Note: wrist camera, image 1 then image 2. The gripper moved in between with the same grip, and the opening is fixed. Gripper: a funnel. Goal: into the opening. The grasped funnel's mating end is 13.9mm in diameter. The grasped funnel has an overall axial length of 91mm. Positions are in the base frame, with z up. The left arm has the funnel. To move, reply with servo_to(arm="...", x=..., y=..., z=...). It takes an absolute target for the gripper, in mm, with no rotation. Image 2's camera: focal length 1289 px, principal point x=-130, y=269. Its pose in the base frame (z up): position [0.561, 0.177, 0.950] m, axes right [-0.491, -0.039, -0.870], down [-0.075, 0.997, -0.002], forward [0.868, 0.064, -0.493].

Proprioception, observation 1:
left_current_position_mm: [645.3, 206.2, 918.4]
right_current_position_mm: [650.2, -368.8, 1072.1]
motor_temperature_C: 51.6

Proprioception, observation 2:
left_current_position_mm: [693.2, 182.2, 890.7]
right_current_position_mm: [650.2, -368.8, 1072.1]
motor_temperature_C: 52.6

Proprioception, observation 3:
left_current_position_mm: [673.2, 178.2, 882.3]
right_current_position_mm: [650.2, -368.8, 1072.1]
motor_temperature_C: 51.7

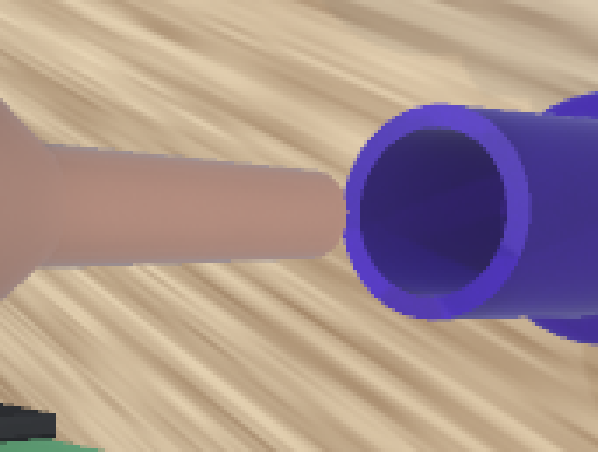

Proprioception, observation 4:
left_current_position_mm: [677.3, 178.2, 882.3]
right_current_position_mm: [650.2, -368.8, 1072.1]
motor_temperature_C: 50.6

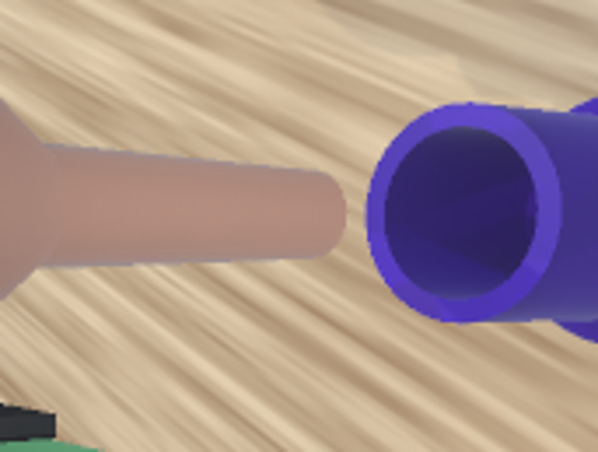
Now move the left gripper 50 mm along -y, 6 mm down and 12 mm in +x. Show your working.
Now at [677.3, 178.2, 882.3]
Move by [12.0, -50.0, -6.0]
x: 677.3 + 12.0 = 689.3
y: 178.2 - 50.0 = 128.2
z: 882.3 - 6.0 = 876.3
Answer: servo_to(arm="left", x=689.3, y=128.2, z=876.3)
